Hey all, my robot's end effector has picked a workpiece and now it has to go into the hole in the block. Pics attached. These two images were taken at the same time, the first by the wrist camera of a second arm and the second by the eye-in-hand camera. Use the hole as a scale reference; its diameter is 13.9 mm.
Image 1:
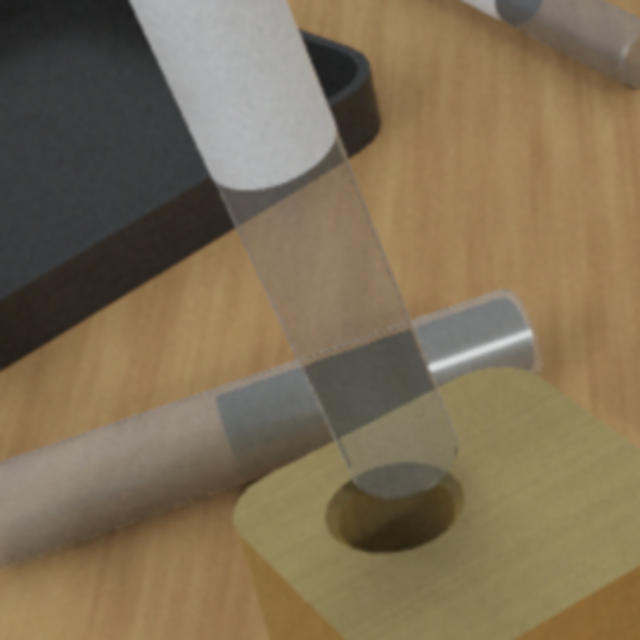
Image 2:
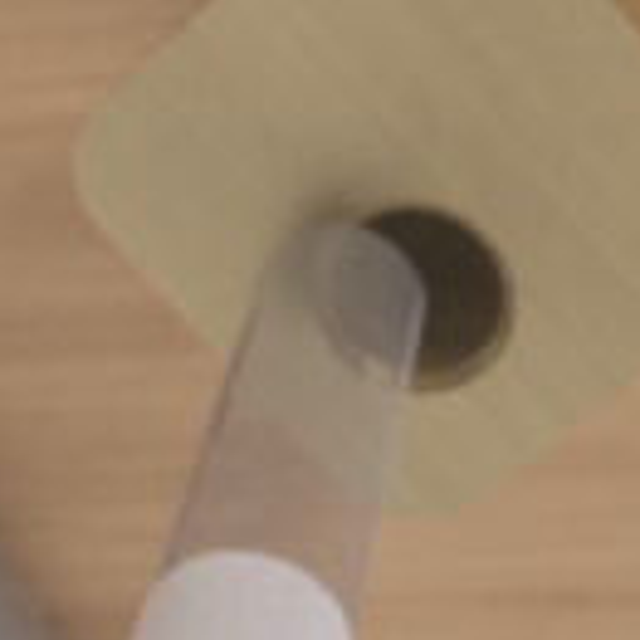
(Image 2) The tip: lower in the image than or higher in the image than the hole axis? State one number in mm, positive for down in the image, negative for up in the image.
-1
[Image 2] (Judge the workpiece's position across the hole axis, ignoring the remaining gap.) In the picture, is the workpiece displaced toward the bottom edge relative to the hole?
No
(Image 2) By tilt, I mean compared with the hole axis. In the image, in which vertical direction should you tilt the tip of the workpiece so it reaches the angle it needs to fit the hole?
Down
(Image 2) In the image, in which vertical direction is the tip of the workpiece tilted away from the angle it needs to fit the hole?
Up
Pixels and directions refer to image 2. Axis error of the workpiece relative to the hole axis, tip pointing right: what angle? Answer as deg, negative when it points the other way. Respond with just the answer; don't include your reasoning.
-7
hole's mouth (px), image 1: (394, 506)
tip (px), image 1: (406, 461)
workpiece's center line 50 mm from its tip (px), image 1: (253, 102)
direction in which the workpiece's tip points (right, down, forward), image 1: [0.22, 0.64, 0.73]
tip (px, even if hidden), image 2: (340, 294)
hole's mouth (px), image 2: (412, 297)
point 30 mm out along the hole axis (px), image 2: (311, 466)
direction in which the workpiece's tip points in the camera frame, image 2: [0.12, -0.52, 0.85]
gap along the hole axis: 3 mm
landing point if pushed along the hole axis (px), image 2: (348, 281)
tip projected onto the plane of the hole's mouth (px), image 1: (410, 479)
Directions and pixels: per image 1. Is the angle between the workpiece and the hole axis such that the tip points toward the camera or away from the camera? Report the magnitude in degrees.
away, 4°
